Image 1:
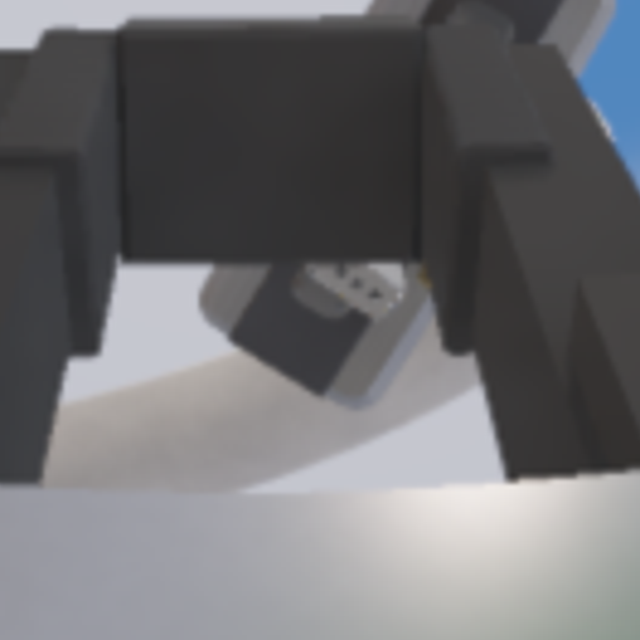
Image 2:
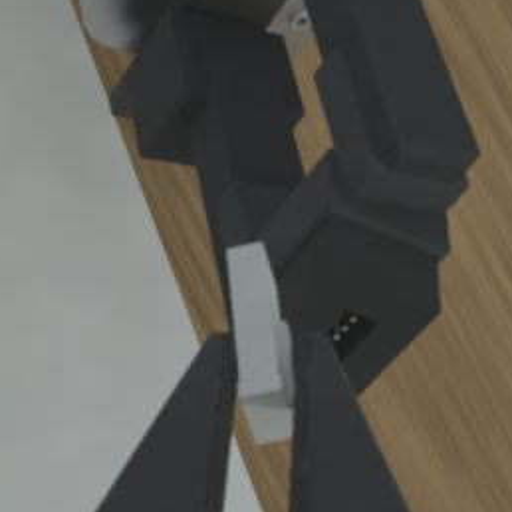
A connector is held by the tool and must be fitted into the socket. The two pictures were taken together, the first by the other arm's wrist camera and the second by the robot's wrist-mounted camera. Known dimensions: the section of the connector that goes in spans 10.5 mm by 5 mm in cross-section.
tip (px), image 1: [357, 283]
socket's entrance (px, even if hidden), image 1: [269, 107]
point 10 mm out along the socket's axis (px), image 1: [269, 93]
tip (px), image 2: [251, 266]
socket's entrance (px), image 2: [344, 336]
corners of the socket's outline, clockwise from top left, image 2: [347, 310], [379, 322], [342, 362], [310, 350]
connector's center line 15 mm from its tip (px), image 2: [262, 357]
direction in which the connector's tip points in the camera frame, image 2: [-0.15, -0.68, 0.72]
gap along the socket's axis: 3 mm
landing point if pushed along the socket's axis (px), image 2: [252, 251]
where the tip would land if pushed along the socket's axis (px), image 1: [359, 291]

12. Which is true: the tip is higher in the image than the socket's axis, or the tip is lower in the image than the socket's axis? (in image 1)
lower

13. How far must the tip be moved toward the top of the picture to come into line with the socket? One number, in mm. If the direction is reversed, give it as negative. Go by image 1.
21

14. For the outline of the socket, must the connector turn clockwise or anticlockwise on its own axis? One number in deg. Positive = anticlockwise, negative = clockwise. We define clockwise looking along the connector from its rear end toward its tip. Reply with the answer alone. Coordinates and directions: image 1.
-38.9

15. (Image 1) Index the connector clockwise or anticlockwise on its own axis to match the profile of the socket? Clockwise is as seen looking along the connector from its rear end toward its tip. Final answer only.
clockwise

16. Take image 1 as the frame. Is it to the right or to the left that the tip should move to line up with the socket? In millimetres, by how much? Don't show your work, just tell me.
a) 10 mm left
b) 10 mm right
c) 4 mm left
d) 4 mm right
a

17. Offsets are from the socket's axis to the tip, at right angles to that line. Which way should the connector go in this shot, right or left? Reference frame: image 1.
It should go left.

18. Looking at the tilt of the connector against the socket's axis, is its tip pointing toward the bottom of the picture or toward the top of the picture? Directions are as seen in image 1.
down

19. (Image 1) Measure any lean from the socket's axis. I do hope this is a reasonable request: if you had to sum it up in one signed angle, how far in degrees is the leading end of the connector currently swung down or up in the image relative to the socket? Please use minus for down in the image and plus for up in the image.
-9.5°

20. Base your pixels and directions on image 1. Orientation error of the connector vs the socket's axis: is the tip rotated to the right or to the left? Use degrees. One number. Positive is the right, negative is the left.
-0.5

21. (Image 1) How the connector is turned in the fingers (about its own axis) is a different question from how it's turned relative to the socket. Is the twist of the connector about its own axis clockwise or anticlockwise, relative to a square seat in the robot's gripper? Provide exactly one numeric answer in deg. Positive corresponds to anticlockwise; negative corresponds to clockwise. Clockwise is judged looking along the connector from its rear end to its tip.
7.9
